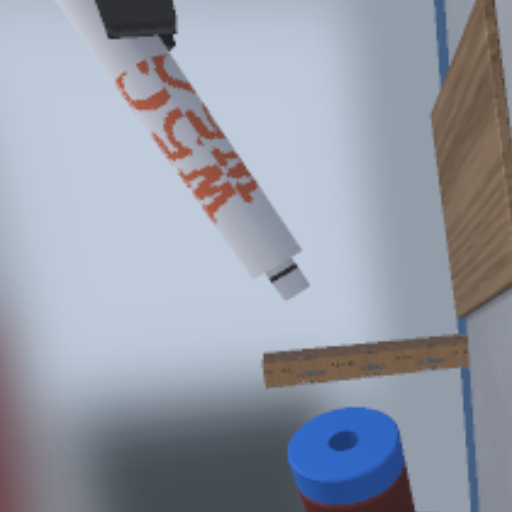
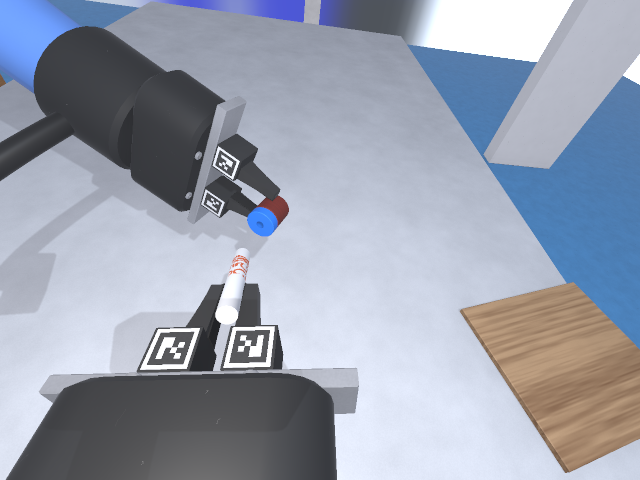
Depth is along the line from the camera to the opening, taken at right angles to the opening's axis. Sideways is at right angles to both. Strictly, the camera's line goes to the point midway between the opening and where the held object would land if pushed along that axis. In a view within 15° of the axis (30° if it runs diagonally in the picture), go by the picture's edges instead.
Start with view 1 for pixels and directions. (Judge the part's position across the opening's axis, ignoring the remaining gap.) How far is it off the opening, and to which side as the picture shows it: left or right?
0.9 mm to the left

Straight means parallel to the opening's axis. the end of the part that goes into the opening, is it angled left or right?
right

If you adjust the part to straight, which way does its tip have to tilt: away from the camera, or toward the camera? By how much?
Away from the camera, 26 degrees

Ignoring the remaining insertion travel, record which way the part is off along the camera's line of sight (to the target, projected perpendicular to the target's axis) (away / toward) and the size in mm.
Away, 4.3 mm

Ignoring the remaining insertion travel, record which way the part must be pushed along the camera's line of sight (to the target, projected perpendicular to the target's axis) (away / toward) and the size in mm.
Toward, 4.3 mm

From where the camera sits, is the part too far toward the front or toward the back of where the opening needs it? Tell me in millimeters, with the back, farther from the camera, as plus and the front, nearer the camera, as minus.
+4.3 mm
